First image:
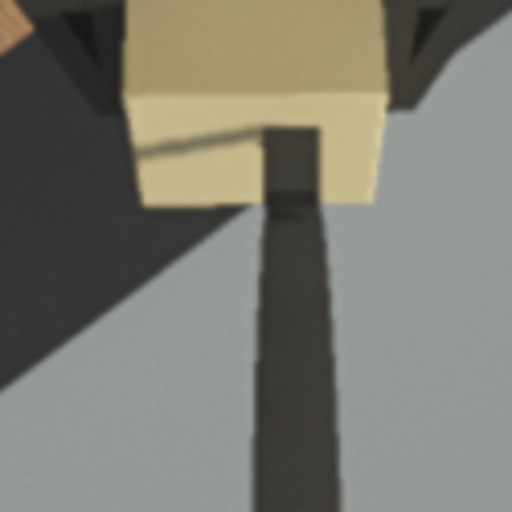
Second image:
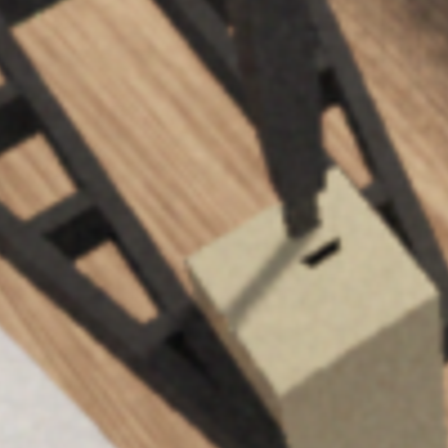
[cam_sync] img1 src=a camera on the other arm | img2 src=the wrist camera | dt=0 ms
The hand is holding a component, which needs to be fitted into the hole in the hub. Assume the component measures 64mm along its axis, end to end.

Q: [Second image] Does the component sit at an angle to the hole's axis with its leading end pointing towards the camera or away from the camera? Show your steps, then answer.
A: If it were straight, the component would be seen about 31° from end-on
It's seen about 29° from end-on
Its back end leans 31 - 29 = 2° towards the camera, so its leading end points away from the camera
Answer: Away
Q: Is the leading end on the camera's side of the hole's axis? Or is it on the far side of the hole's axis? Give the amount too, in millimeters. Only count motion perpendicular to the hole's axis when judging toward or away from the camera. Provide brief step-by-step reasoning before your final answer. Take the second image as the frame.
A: The second image: leading end at [306, 229], hole at [322, 253]
The first image: leading end at [291, 129], hole at [289, 147]
Let g be the gap along the axis, d the offset away from the second image's camera, and s the offset to the right in the second image
s ≈ -1.3 mm
In the second image it looks 2.7 mm out along the axis: 0.5 g + 0.87 d + 0.01 s = 2.7
In the first image it looks -1.4 mm out along the axis: 0.89 g - 0.41 d + 0.21 s = -1.4
Solving: g = 0.1 mm, d = 3.0 mm
Answer: Far side, 3.0 mm
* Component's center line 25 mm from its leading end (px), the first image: [295, 454]
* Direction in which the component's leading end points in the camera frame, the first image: [0.01, -0.88, 0.48]
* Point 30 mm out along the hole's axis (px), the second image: [295, 87]
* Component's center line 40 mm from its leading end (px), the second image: [267, 6]
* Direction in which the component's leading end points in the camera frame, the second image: [0.12, 0.66, 0.74]
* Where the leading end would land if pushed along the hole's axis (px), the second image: [306, 230]
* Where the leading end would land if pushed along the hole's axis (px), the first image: [291, 127]
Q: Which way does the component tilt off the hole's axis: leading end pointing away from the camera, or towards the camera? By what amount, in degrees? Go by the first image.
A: Towards, 2°
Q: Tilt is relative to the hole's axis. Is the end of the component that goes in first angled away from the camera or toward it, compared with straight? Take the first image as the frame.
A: toward
